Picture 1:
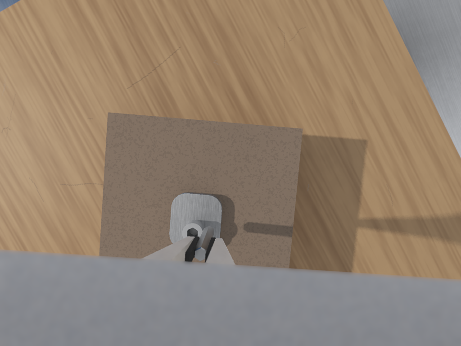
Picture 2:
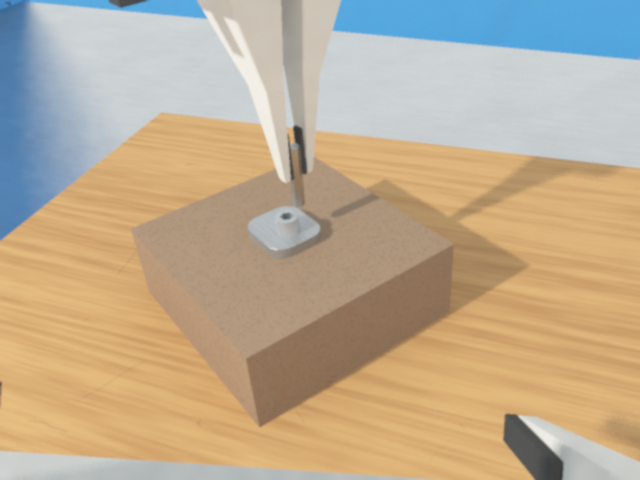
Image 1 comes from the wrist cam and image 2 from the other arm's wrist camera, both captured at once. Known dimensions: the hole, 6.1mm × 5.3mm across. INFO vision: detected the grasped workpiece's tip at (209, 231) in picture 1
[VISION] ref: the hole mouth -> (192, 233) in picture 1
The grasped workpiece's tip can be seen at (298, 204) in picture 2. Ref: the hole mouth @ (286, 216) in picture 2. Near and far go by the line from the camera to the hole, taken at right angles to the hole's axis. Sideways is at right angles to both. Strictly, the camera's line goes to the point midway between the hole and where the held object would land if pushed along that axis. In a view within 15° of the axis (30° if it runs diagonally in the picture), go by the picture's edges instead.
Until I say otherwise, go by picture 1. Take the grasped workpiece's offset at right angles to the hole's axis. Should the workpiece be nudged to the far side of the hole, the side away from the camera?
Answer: Yes
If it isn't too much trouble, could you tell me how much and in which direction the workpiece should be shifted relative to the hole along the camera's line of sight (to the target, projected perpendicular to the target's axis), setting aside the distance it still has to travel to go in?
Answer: 5 mm away from the camera
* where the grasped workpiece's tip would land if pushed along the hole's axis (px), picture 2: (299, 207)
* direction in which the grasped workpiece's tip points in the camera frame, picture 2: [0.05, 0.79, 0.61]
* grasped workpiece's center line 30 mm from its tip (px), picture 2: (293, 146)
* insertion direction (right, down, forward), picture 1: [0.02, -0.05, 1.00]
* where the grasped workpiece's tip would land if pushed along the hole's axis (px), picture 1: (209, 230)
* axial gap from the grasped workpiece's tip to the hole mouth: 1 mm
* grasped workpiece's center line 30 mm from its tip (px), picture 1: (200, 254)
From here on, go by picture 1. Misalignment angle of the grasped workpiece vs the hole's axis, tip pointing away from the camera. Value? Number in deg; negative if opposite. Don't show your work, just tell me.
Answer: -1.5
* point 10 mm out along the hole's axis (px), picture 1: (188, 239)
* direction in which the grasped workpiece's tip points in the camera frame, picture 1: [0.02, -0.08, 1.00]
